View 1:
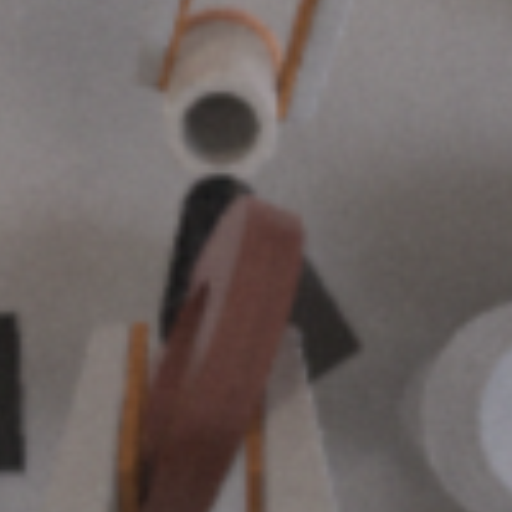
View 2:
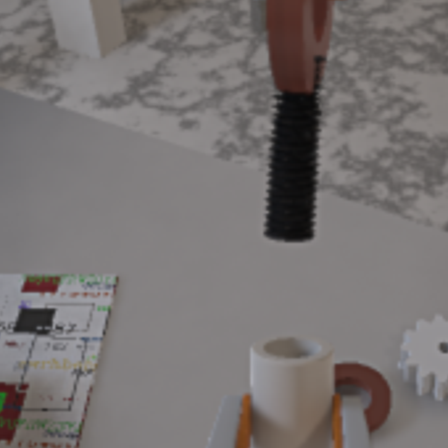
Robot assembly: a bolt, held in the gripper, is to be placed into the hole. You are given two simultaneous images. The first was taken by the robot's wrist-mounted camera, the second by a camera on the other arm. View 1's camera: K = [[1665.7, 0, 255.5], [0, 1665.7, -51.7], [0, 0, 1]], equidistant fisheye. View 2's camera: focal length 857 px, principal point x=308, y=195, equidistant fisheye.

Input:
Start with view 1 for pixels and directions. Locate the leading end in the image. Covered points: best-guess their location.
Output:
x=221, y=207
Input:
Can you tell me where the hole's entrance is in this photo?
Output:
x=220, y=129
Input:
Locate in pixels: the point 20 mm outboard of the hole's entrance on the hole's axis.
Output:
x=219, y=185
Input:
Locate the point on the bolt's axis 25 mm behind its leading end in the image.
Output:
x=207, y=295
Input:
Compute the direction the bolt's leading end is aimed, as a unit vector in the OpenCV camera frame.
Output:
[0.04, -0.25, 0.97]
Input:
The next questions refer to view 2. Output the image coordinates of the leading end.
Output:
x=288, y=236
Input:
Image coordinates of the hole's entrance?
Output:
x=292, y=347
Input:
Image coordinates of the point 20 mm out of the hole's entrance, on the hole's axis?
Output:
x=292, y=246
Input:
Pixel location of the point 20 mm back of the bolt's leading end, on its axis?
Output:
x=295, y=130
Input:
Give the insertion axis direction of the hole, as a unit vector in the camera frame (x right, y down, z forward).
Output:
[-0.01, 0.98, 0.18]
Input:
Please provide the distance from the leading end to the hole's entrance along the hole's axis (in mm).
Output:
21.3
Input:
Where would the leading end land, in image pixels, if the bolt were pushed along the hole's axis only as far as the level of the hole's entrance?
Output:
x=288, y=343
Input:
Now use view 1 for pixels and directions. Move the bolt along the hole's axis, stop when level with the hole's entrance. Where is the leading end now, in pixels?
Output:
x=221, y=145
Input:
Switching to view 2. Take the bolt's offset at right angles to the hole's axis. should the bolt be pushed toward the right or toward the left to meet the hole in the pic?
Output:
toward the right
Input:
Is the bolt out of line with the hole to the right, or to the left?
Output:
left
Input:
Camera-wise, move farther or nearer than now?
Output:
Nearer
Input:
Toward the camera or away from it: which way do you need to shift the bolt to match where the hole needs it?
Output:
Toward
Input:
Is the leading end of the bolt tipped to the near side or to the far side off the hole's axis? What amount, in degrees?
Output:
1° to the near side
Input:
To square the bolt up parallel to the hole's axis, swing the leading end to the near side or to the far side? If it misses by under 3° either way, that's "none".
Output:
none
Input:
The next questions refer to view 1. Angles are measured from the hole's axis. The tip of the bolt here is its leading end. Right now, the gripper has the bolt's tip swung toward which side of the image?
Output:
Right
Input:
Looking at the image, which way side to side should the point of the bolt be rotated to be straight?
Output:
Left
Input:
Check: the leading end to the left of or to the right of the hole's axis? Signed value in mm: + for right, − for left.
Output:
0.2
